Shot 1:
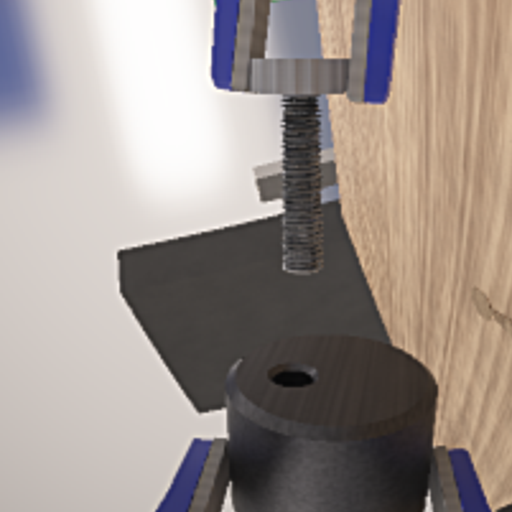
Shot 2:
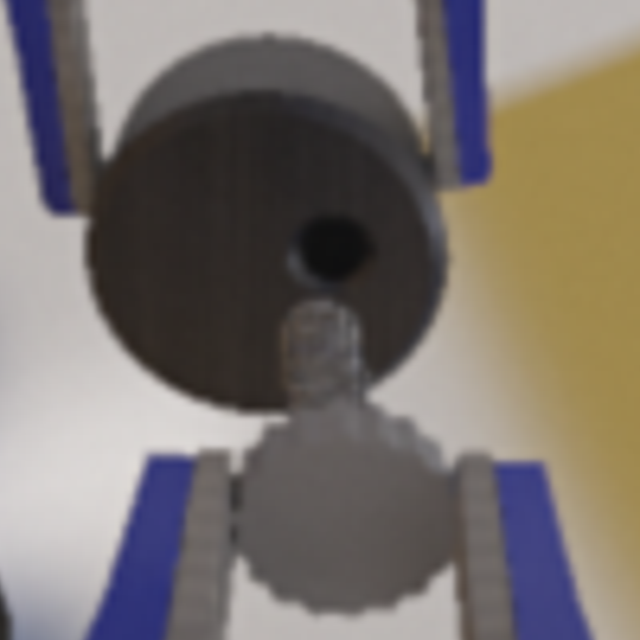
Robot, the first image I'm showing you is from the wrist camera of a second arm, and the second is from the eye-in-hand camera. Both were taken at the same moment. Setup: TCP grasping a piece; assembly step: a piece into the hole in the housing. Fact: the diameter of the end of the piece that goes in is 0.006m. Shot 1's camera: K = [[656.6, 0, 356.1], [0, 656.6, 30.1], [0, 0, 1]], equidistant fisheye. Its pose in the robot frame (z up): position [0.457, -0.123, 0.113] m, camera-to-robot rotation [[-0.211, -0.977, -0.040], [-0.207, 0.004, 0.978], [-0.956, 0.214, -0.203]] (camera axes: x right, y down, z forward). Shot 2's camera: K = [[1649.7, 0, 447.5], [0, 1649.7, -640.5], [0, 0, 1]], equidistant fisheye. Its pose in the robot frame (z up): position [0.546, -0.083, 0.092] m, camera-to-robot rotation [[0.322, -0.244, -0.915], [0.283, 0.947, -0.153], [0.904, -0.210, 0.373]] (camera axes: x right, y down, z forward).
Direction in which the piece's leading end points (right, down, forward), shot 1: [0.00, 1.00, -0.06]
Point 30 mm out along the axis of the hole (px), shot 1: [295, 190]
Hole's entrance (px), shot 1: [292, 374]
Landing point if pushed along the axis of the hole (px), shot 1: [301, 375]
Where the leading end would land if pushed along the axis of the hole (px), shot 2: [317, 253]
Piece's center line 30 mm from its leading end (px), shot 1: [301, 62]
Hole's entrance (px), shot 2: [332, 254]

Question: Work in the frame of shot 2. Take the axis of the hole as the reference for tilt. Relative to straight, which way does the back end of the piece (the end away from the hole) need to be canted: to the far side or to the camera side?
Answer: Camera side

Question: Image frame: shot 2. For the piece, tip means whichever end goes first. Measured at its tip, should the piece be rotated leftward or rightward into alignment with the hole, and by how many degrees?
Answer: Rightward, 2°
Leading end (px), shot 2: [320, 331]
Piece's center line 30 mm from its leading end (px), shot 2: [346, 526]
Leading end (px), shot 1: [302, 268]
